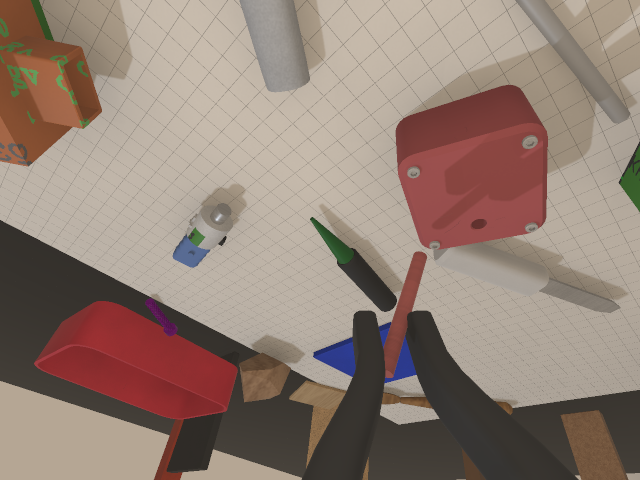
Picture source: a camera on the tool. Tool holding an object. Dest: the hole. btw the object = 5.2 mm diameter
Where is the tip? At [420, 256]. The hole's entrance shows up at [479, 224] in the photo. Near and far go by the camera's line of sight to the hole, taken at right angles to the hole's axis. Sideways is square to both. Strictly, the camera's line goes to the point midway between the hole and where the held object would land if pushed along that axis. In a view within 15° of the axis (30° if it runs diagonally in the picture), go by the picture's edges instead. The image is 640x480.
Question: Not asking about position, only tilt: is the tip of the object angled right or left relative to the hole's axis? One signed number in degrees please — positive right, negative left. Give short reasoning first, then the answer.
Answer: Tip at [420, 256]
30 mm back along its center line: [400, 321]
If it were straight, that would be at [427, 326]
The difference has a component of 25.3 px left
At about 3.14 px/mm, that's 25.3 / 3.14 = 8.1 mm
Its tail end leans asin(8.1 / 30) = 16° that way, so its tip points right
Answer: 16
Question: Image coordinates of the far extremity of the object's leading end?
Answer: [421, 260]
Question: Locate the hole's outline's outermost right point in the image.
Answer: [487, 223]
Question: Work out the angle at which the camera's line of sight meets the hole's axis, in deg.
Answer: 46
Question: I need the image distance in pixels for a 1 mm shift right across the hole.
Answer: 2.9
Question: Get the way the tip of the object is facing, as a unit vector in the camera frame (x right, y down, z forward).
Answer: [0.39, -0.68, 0.62]
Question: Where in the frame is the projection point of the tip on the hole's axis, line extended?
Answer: [485, 246]
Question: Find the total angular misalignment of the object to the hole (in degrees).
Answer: 16
